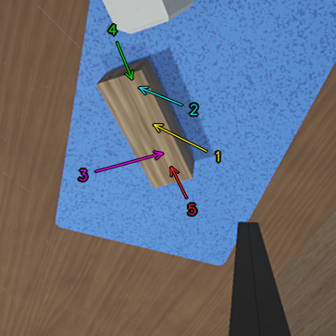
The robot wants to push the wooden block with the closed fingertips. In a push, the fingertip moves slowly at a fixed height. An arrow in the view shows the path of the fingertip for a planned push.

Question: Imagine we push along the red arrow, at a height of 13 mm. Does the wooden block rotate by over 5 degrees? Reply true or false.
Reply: false
